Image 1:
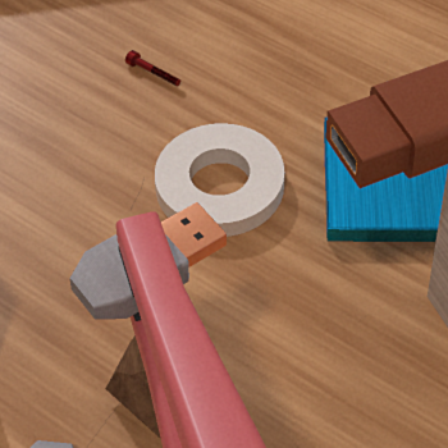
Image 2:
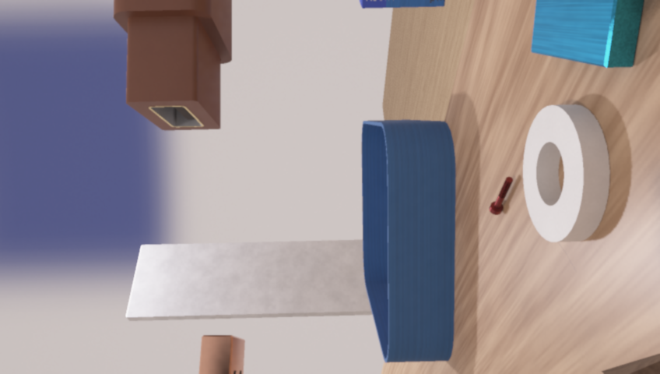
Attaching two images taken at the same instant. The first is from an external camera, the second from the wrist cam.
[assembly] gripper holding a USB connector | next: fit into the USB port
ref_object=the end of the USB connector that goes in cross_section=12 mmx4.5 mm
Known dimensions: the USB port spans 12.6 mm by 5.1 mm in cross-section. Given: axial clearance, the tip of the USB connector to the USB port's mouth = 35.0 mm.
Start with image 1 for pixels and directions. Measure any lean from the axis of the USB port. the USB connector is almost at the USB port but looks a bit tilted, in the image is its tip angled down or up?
its tip is angled up.
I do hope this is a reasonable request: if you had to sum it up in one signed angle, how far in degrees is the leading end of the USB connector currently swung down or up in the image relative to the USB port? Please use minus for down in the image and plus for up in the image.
+9.1°
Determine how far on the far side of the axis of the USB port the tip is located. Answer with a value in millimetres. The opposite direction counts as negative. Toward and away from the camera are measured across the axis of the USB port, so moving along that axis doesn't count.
5.7
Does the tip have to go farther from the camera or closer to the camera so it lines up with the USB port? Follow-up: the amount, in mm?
closer, 5.7 mm
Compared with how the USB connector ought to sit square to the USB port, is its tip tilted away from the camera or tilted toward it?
Away from the camera
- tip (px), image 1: (212, 223)
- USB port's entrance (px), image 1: (343, 149)
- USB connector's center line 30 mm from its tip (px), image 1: (102, 287)
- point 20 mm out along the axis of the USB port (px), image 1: (268, 177)
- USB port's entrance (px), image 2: (178, 117)
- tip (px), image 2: (224, 337)
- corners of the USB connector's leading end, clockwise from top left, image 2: (201, 334), (232, 334), (245, 339), (218, 339)
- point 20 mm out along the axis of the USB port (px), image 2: (176, 240)
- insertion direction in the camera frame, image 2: [-0.02, -0.99, 0.12]
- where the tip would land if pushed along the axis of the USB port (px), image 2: (224, 114)
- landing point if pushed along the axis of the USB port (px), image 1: (344, 173)
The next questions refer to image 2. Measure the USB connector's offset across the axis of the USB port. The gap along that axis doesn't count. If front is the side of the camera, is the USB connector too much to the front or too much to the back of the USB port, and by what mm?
Too much to the front, 2.9 mm.
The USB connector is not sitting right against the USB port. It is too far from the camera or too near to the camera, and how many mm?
Too near to the camera, by 2.9 mm.
